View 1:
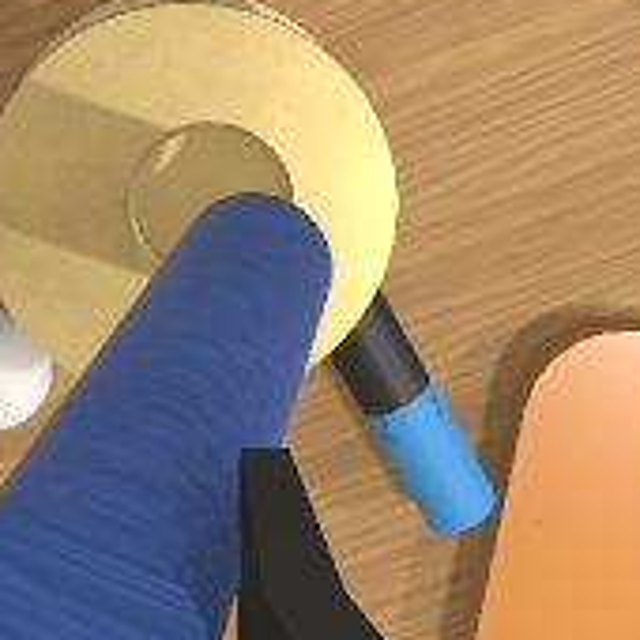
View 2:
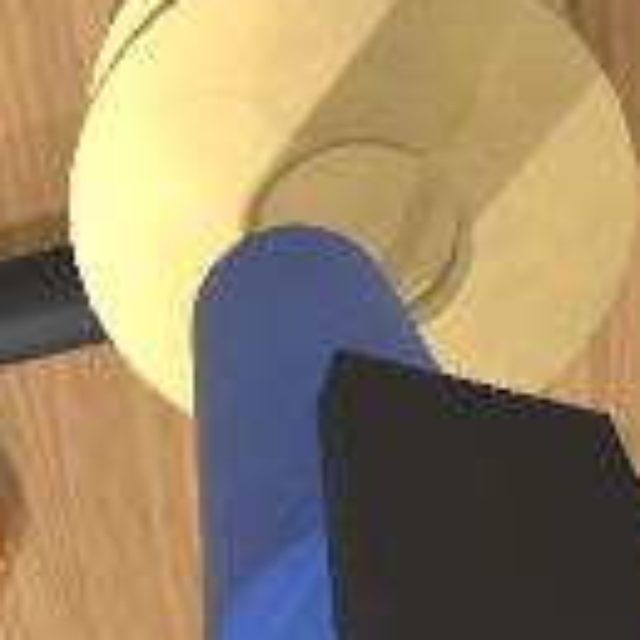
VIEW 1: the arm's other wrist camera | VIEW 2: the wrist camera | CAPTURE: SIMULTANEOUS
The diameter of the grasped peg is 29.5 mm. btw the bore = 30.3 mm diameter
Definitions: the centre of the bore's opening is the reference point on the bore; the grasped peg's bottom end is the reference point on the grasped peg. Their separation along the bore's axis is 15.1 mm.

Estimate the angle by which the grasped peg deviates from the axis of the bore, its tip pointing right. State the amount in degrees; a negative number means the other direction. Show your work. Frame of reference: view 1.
Tip at [255, 266]
50 mm back along its center line: [201, 374]
If it were straight, that would be at [282, 370]
The difference has a component of 80.3 px left
At about 6.63 px/mm, that's 80.3 / 6.63 = 12.1 mm
Its back end leans asin(12.1 / 50) = 14° that way, so its tip points right
Answer: 14

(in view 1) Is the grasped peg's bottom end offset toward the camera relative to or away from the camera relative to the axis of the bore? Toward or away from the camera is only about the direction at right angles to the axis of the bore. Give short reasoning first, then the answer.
View 1: tip at [255, 266], bore at [208, 205]
View 2: tip at [295, 326], bore at [359, 244]
Let g be the gap along the axis, d the offset away from view 1's camera, and s the offset to the right in view 1
s ≈ 6.2 mm
In view 1 it looks 13.0 mm out along the axis: 0.27 g + 0.96 d - 0.05 s = 13.0
In view 2 it looks 10.2 mm out along the axis: 0.43 g - 0.18 d + 0.89 s = 10.2
Solving: g = 14.9 mm, d = 9.7 mm
Answer: away

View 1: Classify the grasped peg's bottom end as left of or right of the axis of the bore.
right
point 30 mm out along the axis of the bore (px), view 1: [216, 249]
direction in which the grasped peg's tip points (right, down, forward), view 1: [0.24, -0.27, 0.93]
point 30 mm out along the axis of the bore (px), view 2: [374, 340]
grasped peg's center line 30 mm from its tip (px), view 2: [312, 384]
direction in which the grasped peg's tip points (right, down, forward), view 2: [-0.04, -0.29, 0.96]
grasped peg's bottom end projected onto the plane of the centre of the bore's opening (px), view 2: [292, 279]
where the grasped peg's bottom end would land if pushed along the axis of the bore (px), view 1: [248, 243]

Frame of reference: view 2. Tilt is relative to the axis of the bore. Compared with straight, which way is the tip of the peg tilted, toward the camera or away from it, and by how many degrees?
Away from the camera, 14°

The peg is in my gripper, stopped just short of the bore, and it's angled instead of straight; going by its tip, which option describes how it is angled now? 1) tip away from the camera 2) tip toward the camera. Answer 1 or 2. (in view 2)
1
